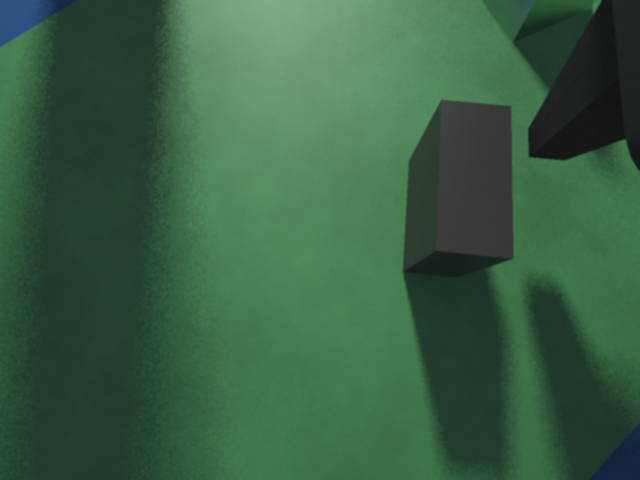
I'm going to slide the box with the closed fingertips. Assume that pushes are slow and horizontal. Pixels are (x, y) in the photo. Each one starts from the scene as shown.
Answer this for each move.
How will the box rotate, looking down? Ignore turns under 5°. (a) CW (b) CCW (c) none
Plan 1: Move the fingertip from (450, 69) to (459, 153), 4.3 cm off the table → c
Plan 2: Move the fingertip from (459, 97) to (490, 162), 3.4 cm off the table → a
